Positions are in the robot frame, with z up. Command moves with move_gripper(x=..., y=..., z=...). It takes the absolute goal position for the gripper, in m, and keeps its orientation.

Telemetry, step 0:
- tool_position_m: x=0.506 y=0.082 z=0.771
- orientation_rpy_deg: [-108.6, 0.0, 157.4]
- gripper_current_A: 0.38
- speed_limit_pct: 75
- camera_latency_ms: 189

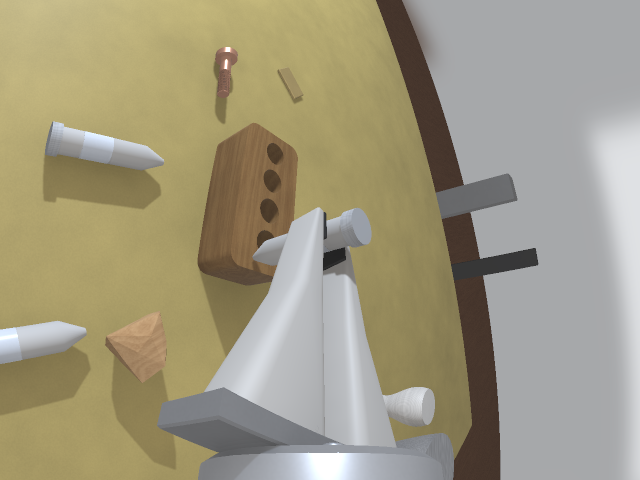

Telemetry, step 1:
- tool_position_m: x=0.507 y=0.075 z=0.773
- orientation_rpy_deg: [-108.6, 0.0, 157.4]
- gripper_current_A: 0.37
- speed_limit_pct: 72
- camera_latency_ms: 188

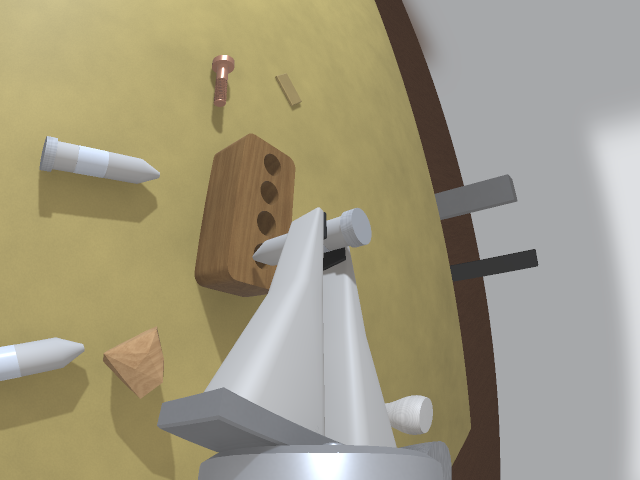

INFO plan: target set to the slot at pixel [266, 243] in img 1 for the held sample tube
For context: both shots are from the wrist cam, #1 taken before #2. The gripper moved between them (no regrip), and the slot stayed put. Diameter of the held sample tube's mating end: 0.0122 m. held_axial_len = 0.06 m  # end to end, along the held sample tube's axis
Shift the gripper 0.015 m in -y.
move_gripper(x=0.507, y=0.060, z=0.773)

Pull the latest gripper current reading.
0.37 A
